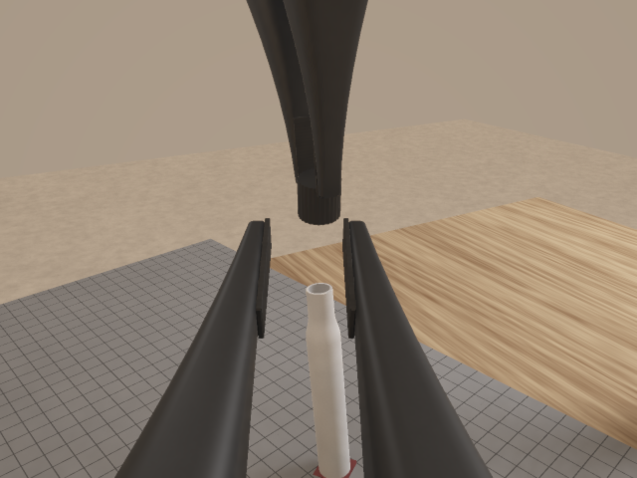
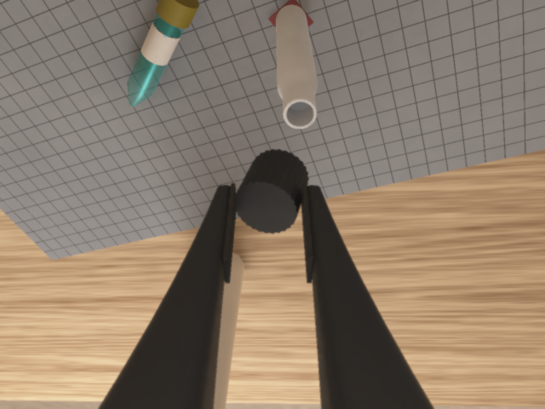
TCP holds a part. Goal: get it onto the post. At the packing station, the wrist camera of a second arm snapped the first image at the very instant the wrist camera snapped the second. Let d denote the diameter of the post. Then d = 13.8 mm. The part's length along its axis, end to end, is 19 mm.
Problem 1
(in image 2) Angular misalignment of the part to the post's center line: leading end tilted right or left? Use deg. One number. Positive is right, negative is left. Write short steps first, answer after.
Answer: Leading end at (279, 174)
10 mm back along its center line: (272, 191)
If it were straight, that would be at (279, 193)
The difference has a component of 7.7 px left
At about 3.11 px/mm, that's 7.7 / 3.11 = 2.5 mm
Its rear end leans asin(2.5 / 10) = 14° that way, so its leading end points right
Answer: +14

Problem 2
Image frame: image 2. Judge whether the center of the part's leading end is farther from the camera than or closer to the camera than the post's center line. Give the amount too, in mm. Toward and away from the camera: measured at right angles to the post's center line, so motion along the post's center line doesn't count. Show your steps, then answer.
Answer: Image 2: leading end at (279, 174), post at (300, 114)
Image 1: leading end at (319, 213), post at (319, 288)
Let g be the gap along the axis, d the offset away from image 2's camera, and s the offset to the right in image 2
s ≈ -8.8 mm
In image 2 it looks 19.2 mm out along the axis: 0.48 g + 0.88 d + 0.04 s = 19.2
In image 1 it looks 34.8 mm out along the axis: 0.9 g + 0.18 d + 0.39 s = 34.8
Solving: g = 42.7 mm, d = -1.1 mm
Answer: closer, 1.1 mm
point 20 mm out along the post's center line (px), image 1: (316, 252)
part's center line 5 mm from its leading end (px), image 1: (319, 204)
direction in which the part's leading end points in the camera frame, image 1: [0.00, 0.82, 0.57]
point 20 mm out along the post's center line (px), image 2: (302, 140)
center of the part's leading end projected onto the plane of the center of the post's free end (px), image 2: (278, 113)
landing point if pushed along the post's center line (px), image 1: (325, 295)
